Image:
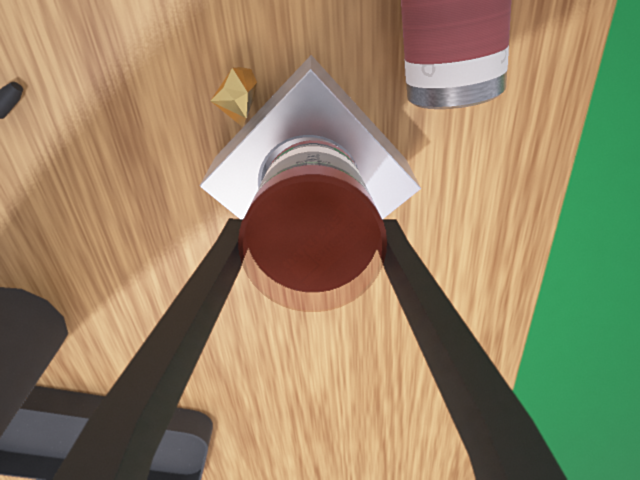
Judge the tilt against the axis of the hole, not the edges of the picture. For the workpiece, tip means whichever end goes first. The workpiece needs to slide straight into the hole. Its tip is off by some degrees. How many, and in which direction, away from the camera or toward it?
11 degrees, away from the camera.

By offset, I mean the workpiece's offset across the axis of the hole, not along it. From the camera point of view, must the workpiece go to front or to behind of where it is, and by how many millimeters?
To behind, 4.4 mm

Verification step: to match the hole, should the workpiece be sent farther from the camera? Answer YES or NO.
YES

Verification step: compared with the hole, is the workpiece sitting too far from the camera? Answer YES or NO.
NO

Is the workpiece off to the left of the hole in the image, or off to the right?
It's off to the right.

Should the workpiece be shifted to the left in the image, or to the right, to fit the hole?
It should be shifted to the left.

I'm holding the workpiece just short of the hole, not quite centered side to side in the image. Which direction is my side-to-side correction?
Leftward.
